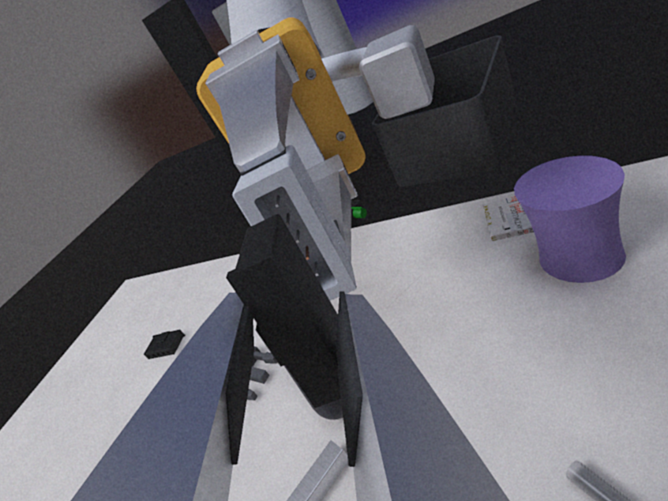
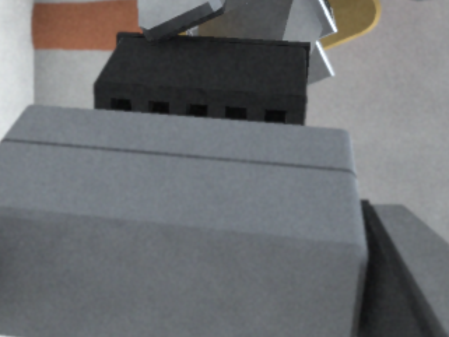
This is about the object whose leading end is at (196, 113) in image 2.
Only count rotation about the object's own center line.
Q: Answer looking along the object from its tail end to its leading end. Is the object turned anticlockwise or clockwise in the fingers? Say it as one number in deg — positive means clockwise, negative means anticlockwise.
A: -28
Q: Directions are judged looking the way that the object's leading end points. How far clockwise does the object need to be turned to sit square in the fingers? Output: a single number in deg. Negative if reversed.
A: 28
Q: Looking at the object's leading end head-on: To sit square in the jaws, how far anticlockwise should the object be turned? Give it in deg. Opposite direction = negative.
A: 28
